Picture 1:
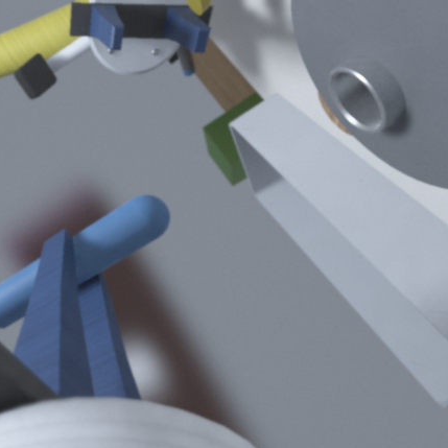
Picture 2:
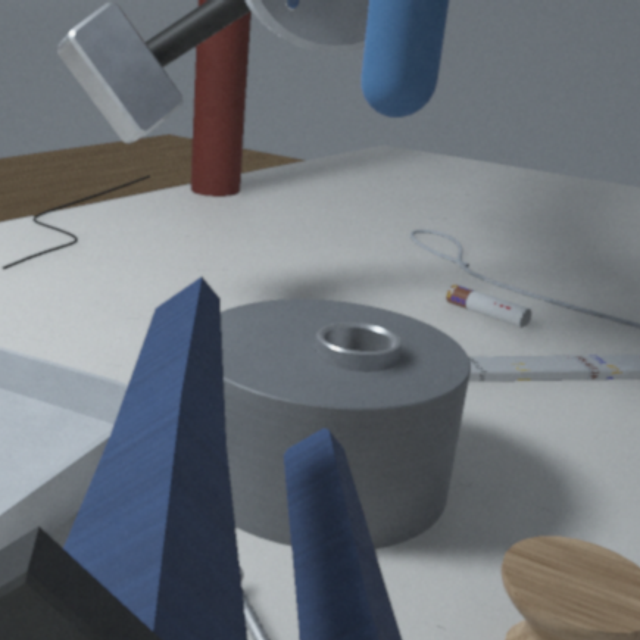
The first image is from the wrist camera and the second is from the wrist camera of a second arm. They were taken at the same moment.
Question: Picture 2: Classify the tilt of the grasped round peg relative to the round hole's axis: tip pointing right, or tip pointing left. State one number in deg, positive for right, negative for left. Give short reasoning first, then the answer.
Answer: Tip at (394, 116)
20 mm back along its center line: (404, 38)
If it were straight, that would be at (404, 38)
The difference has a component of 0.1 px left
At about 3.91 px/mm, that's 0.1 / 3.91 = 0.0 mm
Its tail end leans asin(0.0 / 20) = 0° that way
=> 0
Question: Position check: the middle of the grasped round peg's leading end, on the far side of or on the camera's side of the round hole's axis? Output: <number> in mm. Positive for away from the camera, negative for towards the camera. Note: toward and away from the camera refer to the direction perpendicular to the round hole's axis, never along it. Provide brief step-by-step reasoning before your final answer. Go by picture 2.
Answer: Picture 2: tip at (394, 116), round hole at (358, 336)
Picture 1: tip at (166, 205), round hole at (354, 102)
Let g be the gap along the axis, d the offset away from picture 2's camera, and s the offset to the right in picture 2
s ≈ 2.3 mm
In picture 2 it looks 60.6 mm out along the axis: 0.93 g + 0.37 d = 60.6
In picture 1 it looks -3.8 mm across the axis (down is positive): 0.68 d + 0.73 s = -3.8
Solving: g = 68.4 mm, d = -8.1 mm
=> -8.1
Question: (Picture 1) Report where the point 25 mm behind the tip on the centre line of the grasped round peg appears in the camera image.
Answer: (115, 236)
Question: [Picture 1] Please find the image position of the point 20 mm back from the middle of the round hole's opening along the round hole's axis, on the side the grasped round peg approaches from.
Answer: (294, 138)
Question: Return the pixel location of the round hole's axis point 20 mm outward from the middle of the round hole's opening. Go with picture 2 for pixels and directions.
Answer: (366, 276)
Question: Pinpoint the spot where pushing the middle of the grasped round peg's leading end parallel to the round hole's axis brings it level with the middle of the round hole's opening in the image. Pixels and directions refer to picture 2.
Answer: (365, 347)
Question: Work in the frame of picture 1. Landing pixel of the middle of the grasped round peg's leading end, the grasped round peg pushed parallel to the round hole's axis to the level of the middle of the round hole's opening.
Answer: (338, 98)
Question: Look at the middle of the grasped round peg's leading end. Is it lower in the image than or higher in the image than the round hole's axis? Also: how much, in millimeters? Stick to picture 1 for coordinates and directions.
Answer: 3.7 mm higher
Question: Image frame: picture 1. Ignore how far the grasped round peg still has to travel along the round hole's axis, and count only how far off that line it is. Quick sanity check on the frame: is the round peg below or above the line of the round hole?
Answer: Above
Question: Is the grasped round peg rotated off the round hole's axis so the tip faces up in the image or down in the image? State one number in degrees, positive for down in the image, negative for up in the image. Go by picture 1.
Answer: 0
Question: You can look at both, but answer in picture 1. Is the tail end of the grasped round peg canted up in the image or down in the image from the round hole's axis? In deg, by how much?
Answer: 0 degrees
